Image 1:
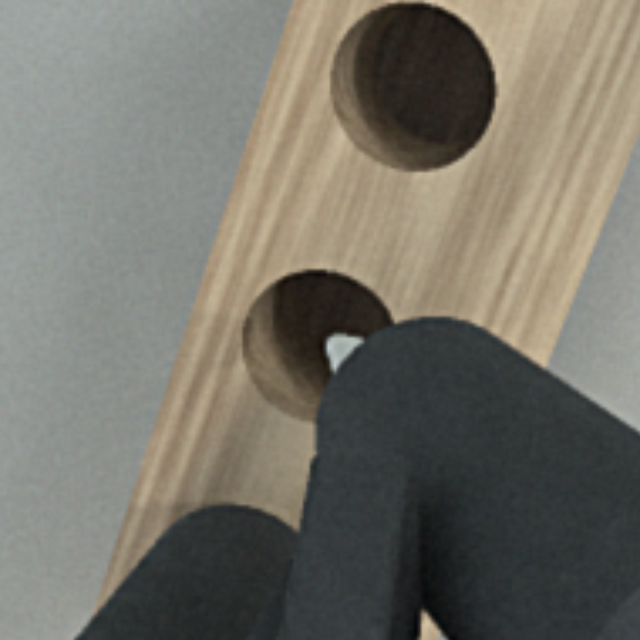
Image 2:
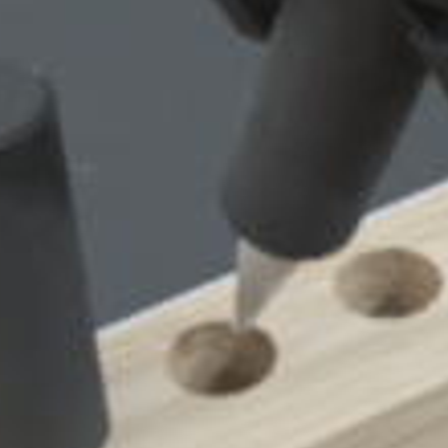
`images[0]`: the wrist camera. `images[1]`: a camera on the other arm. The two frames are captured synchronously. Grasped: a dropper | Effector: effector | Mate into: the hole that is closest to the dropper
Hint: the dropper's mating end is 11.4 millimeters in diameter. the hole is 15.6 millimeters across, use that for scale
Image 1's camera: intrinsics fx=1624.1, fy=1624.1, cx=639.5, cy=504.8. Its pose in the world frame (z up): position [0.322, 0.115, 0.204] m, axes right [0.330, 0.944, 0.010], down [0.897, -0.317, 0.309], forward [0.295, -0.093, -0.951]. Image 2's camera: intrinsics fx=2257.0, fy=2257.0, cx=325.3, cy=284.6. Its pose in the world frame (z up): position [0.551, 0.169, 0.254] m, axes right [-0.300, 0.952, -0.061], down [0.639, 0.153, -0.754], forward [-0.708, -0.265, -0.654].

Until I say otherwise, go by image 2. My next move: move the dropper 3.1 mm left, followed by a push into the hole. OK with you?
No. Tilt the dropper's tail end 16 degrees left and 17 degrees to the far side, pivoting on its tip. Then make that move, and slide it straight in.
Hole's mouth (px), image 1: [321, 348]
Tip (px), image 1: [338, 346]
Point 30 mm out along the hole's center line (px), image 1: [255, 428]
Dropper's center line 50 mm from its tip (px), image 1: [516, 510]
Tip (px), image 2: [240, 325]
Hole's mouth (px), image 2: [221, 357]
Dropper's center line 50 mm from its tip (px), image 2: [331, 100]
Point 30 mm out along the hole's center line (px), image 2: [199, 184]
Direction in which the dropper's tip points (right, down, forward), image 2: [-0.24, 0.54, 0.81]
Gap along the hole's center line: 6.0 mm
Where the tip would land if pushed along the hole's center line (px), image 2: [243, 358]
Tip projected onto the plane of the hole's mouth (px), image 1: [348, 333]
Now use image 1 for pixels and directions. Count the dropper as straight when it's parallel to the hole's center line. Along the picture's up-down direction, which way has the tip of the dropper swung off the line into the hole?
Upward
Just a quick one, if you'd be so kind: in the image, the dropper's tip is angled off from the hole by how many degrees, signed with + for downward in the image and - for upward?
-2°
